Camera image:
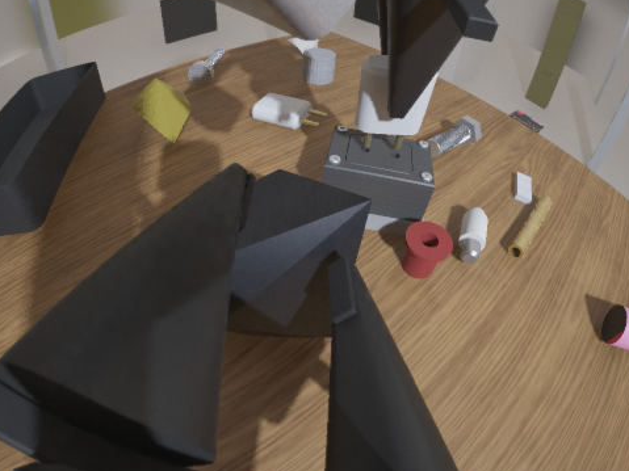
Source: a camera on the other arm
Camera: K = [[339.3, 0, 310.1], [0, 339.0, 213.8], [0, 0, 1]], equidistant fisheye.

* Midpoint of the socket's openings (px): x=380, y=152
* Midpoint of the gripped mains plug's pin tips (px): x=381, y=146
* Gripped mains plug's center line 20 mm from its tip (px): x=387, y=123
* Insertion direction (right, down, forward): [-0.05, 0.68, 0.73]
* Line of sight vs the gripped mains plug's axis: 41°
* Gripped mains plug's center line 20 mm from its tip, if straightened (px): x=388, y=118
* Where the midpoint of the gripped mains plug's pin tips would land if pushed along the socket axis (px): x=380, y=151
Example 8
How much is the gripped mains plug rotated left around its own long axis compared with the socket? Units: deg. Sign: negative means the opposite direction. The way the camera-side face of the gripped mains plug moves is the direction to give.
-10
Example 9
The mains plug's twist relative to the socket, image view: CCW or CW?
CCW
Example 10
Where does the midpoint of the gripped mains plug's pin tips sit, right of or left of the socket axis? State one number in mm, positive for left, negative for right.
-0.2
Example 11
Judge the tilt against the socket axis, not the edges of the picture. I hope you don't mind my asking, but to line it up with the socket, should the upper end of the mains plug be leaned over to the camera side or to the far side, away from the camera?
Far side
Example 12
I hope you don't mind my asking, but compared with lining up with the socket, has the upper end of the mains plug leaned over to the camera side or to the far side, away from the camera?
Camera side
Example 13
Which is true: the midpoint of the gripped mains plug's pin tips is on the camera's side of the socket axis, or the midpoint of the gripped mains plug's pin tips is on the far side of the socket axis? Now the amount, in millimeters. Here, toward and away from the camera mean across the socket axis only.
Far side, 1.4 mm
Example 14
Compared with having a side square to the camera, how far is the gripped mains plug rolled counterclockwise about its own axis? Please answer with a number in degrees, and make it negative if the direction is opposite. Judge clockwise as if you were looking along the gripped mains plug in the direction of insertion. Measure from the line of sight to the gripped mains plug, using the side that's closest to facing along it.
16
